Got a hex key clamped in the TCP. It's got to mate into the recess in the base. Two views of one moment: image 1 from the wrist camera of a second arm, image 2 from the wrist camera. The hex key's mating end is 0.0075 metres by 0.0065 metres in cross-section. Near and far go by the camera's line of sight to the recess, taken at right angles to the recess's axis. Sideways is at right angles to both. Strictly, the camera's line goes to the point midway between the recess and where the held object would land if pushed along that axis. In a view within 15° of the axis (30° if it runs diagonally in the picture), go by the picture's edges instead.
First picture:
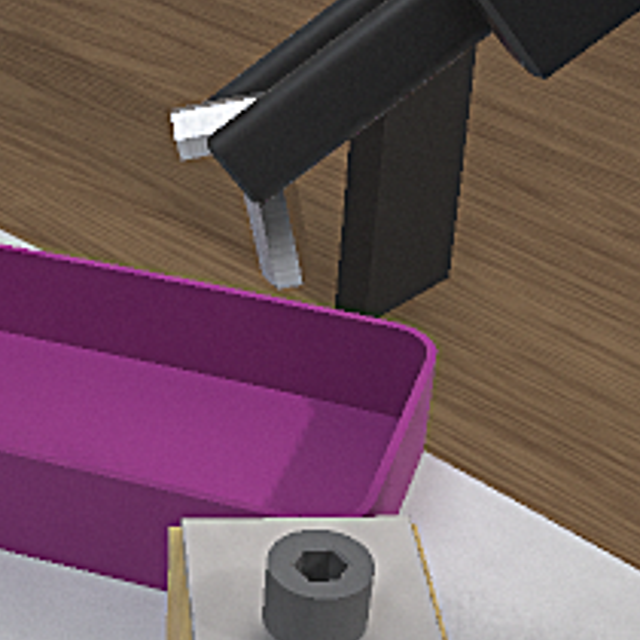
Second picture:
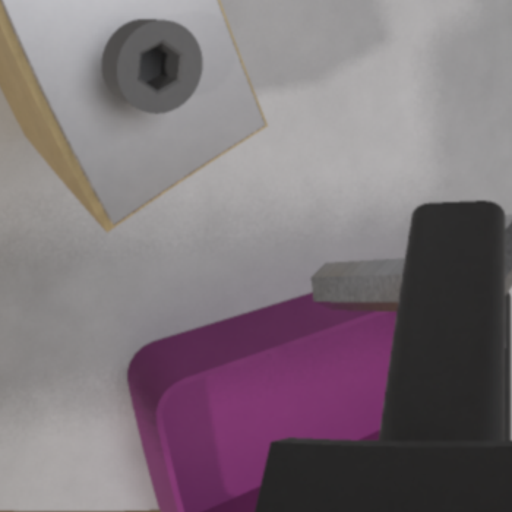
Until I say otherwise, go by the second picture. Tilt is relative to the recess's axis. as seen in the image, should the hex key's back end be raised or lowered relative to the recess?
it should be lowered.
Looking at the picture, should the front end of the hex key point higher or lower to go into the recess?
higher
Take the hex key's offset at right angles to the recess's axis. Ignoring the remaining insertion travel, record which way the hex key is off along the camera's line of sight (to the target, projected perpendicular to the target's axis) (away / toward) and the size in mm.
Away, 31.3 mm
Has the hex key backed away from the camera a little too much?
Yes
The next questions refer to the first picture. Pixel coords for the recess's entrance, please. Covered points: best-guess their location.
(321, 563)
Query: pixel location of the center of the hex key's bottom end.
(288, 273)
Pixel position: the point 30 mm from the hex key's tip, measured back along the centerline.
(255, 122)
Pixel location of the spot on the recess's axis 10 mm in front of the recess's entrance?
(327, 505)
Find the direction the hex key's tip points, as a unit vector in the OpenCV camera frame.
[0.24, 0.53, 0.81]
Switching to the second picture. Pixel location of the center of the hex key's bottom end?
(326, 286)
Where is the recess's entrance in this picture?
(160, 67)
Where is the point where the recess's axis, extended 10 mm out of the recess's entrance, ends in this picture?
(183, 73)
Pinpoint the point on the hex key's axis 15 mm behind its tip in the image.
(392, 285)
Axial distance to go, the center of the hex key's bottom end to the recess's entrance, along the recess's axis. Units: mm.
25.0 mm
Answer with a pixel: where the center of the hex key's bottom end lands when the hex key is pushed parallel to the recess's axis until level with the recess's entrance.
(251, 238)
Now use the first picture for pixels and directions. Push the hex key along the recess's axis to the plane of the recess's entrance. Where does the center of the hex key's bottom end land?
(277, 413)
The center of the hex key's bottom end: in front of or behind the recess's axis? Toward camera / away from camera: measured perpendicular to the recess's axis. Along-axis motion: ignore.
Behind
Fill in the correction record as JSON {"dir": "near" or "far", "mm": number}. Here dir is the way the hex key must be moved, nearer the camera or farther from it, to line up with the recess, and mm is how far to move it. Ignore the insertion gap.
{"dir": "near", "mm": 35.6}
